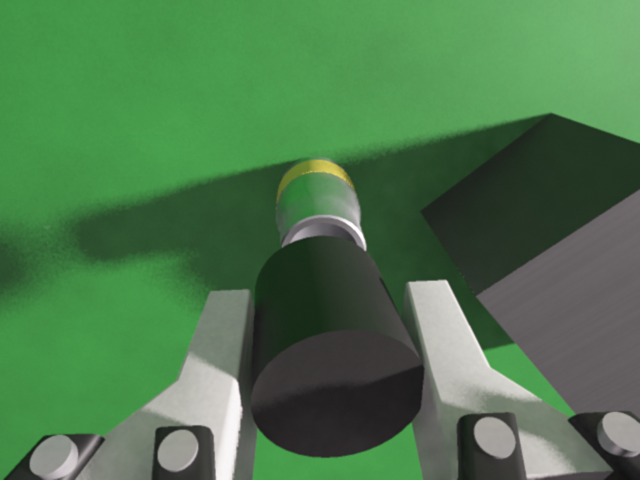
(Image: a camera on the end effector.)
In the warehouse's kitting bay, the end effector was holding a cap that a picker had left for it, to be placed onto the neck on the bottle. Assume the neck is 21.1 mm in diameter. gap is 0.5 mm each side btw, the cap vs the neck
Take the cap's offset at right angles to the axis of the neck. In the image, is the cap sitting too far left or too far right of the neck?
Left

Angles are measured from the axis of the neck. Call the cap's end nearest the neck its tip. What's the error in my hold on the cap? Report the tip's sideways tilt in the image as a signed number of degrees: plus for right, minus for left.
-4°

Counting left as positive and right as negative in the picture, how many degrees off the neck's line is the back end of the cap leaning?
-4°

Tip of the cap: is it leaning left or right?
Left.
